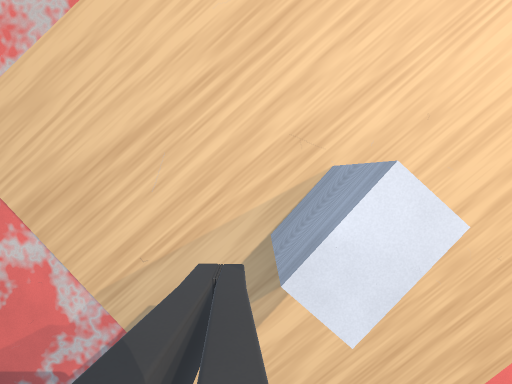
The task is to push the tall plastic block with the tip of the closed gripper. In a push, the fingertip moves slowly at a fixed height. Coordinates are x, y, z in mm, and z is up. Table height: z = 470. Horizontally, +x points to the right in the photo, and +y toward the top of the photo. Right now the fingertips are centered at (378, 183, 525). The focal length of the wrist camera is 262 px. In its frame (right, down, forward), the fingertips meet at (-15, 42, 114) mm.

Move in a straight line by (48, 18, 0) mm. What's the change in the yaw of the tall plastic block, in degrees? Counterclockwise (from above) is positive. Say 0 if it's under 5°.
0

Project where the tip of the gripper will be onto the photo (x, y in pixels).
(332, 248)

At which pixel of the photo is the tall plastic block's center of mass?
(340, 232)

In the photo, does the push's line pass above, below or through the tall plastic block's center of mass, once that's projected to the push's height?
Through it

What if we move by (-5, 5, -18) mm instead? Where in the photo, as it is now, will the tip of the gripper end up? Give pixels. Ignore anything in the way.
(215, 262)

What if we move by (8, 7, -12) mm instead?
(241, 262)
